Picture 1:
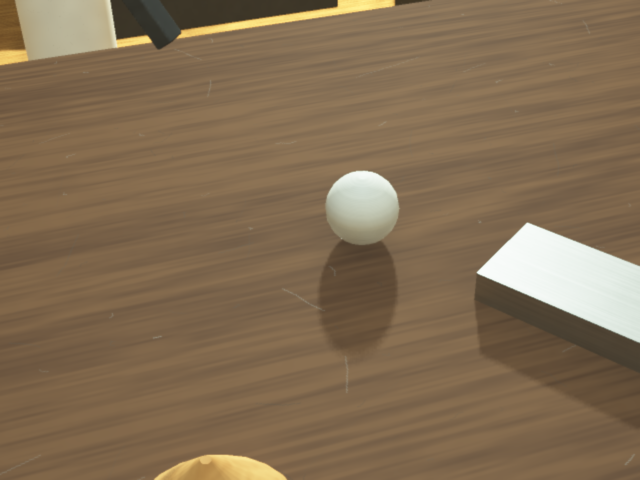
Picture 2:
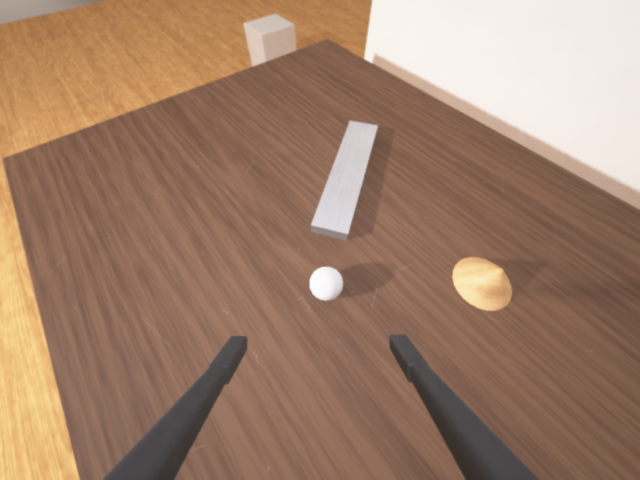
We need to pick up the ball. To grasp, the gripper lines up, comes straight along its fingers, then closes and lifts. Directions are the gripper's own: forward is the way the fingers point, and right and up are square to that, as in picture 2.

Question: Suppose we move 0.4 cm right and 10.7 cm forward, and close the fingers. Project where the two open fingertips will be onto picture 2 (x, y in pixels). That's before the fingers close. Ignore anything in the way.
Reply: [282, 289] and [361, 288]

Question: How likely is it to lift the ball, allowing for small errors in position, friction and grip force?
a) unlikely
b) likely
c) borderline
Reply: b

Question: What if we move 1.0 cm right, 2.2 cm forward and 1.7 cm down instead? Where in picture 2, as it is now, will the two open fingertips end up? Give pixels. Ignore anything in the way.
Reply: [274, 352] and [395, 351]
